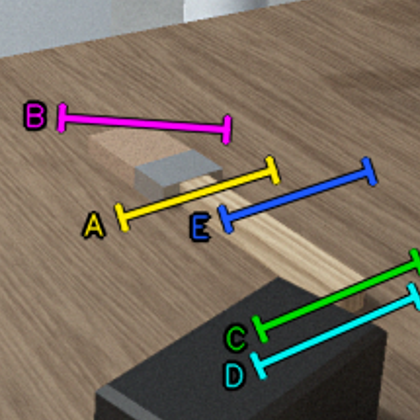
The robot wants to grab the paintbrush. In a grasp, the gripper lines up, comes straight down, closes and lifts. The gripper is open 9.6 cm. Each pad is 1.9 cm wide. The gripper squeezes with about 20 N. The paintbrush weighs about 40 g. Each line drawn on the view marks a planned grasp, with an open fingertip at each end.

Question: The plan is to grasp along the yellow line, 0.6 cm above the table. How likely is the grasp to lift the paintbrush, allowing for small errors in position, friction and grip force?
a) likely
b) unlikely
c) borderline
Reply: a
